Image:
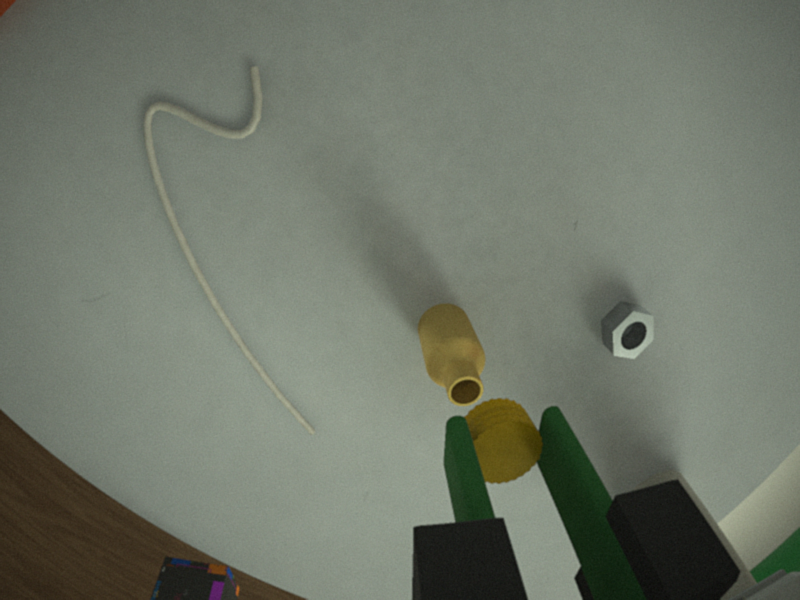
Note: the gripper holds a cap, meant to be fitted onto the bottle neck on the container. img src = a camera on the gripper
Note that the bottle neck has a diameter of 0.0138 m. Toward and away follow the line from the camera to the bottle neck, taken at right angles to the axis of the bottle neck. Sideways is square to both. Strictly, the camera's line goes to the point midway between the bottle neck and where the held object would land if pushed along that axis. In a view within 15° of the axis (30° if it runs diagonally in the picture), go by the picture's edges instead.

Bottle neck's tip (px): [465, 392]
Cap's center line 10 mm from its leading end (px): [504, 450]
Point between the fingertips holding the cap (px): [500, 435]
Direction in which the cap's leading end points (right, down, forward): [-0.05, -0.26, 0.97]
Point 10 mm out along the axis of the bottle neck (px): [471, 408]
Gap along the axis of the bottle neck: 41 mm
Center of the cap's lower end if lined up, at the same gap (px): [491, 471]
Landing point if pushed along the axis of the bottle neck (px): [465, 353]
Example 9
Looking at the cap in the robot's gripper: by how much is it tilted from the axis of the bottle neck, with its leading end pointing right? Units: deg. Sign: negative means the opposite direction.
-2
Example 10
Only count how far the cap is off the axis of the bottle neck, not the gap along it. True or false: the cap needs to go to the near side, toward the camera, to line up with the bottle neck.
False
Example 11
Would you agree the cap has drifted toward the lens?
Yes
